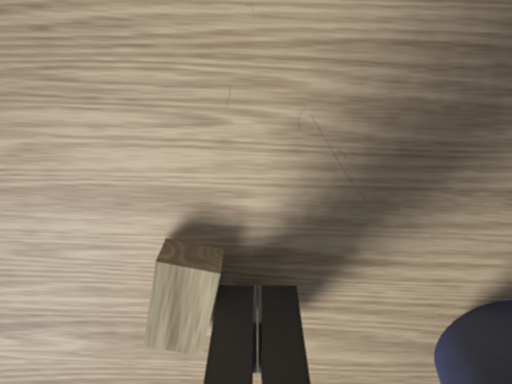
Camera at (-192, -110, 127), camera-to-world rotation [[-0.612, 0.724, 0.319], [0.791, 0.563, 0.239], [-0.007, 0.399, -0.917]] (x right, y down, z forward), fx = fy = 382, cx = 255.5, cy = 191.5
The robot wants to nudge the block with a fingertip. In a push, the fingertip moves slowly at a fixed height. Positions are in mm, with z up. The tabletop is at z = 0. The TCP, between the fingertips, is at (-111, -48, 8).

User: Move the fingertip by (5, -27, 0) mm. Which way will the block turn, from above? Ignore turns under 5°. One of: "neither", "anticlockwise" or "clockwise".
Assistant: anticlockwise
